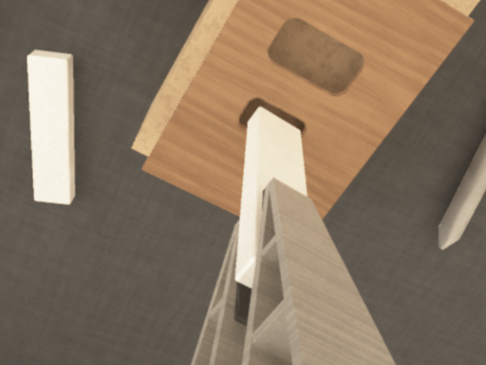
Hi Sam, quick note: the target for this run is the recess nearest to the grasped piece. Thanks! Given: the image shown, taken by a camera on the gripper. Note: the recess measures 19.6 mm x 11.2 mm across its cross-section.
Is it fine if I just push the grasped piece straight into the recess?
Not yet. Roll the grasped piece 4 degrees counterclockwise, as seen from its tail end. Then push it straight in.

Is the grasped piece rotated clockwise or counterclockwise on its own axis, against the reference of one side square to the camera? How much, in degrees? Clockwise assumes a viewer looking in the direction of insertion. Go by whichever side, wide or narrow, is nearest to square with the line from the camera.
35 degrees clockwise

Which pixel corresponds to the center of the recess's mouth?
(271,125)

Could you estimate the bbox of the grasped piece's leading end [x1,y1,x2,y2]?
[249, 107, 298, 144]

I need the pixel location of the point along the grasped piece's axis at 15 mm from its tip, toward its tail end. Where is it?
(274,151)

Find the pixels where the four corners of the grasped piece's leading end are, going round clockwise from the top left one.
(260,107), (298,130), (287,144), (249,122)

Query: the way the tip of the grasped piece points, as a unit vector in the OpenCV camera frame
[0.00, -0.40, 0.92]

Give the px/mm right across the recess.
3.2

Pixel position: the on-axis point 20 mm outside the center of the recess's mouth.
(271,158)

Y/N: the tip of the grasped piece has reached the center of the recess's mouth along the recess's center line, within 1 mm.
yes

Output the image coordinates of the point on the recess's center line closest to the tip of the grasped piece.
(271,125)

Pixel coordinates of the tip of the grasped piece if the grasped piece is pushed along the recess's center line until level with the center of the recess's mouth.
(274,126)

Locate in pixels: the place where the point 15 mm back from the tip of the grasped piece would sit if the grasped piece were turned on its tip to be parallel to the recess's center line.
(274,151)

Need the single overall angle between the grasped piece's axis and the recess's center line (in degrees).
0
